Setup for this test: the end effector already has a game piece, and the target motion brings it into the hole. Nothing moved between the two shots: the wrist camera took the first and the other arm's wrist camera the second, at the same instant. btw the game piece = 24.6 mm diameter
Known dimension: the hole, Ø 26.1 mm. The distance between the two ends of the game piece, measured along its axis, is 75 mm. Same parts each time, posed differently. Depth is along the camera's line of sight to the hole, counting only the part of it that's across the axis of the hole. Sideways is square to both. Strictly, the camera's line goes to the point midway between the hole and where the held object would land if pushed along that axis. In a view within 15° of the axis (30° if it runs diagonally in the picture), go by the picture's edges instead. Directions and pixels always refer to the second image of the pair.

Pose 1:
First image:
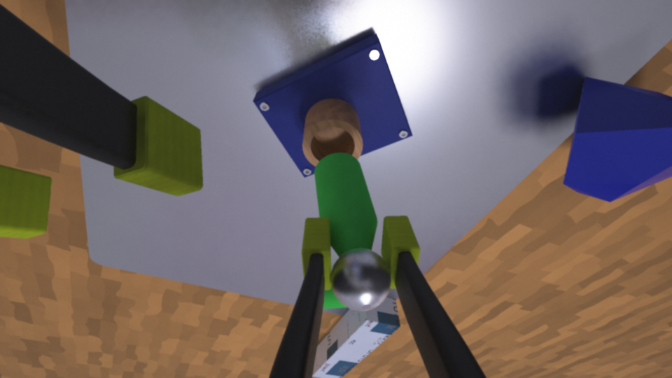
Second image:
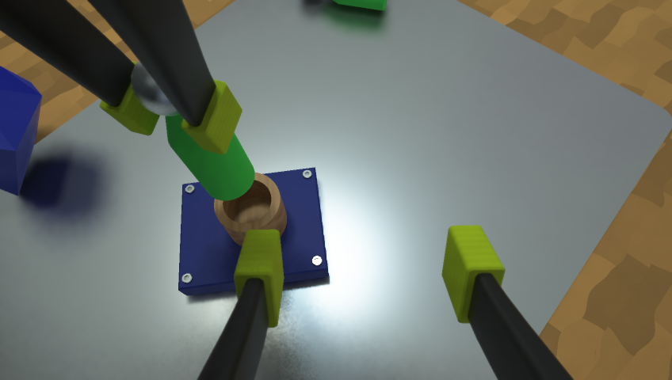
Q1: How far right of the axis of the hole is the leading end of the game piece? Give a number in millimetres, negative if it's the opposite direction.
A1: -2
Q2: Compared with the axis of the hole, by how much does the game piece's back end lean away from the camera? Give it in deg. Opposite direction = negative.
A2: 5.0
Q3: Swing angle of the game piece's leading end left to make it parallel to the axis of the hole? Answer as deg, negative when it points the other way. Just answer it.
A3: 3.5
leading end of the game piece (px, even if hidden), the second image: (230, 178)
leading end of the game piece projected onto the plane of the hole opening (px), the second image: (242, 201)
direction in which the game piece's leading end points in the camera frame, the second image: [0.12, 0.49, 0.86]

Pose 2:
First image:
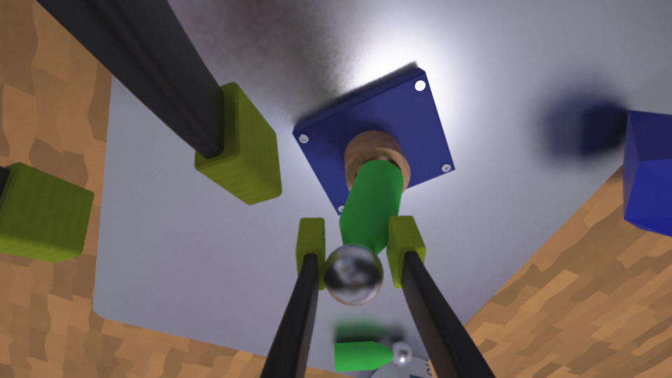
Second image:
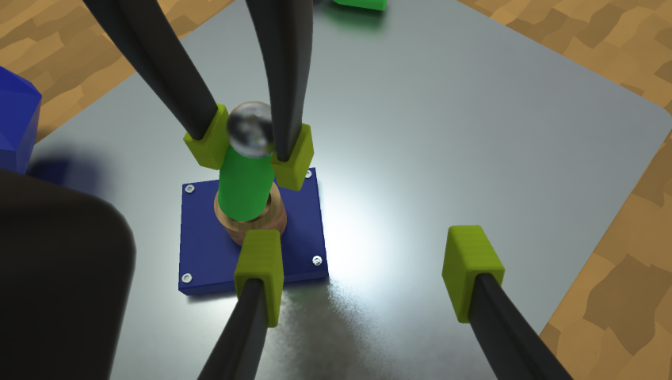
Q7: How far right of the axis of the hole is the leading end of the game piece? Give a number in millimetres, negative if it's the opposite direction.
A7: -2
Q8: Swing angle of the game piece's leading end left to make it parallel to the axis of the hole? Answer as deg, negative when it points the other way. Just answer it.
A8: -14.9
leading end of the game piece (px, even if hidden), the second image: (242, 199)
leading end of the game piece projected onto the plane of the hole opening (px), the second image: (245, 205)
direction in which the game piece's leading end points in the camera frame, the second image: [-0.27, 0.43, 0.86]

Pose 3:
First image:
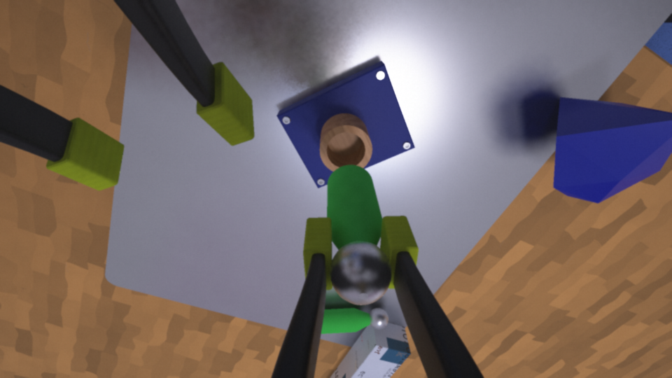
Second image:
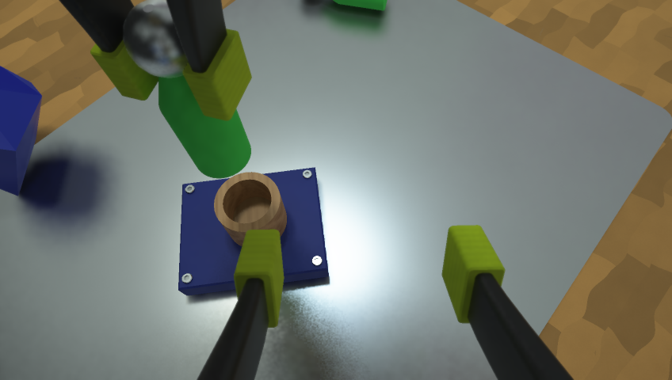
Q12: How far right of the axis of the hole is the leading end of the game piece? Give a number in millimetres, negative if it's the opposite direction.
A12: 0
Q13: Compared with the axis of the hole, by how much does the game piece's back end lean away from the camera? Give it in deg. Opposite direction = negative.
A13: 0.0
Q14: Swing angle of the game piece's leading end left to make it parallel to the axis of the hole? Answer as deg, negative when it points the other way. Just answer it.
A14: 0.0
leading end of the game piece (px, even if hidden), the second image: (223, 154)
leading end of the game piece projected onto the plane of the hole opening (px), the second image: (247, 200)
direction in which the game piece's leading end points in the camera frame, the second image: [0.03, 0.45, 0.89]

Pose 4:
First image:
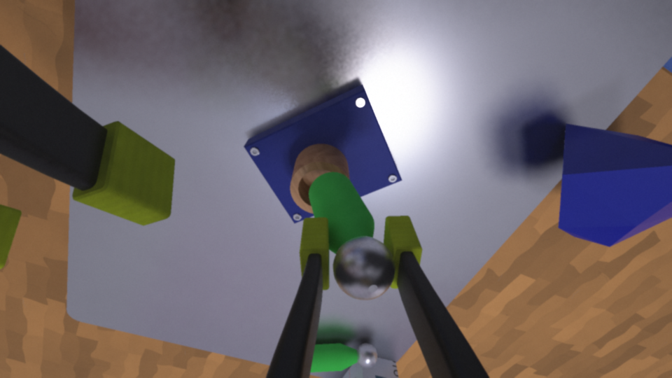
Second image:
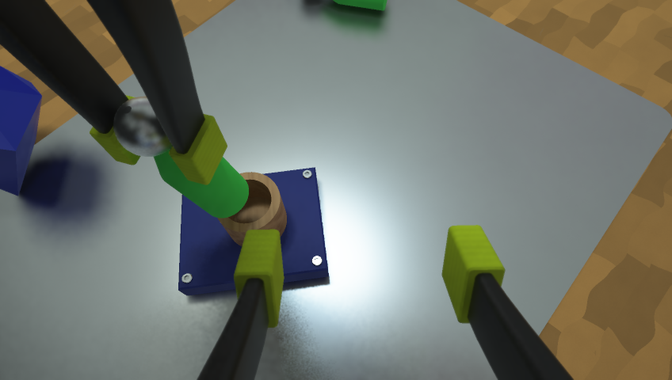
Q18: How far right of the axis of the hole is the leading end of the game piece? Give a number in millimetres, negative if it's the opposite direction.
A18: -8
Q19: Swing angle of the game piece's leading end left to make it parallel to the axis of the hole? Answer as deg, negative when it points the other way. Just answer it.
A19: 10.8
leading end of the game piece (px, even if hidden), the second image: (226, 195)
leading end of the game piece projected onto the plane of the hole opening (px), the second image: (232, 205)
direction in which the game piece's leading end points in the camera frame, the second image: [0.22, 0.41, 0.89]
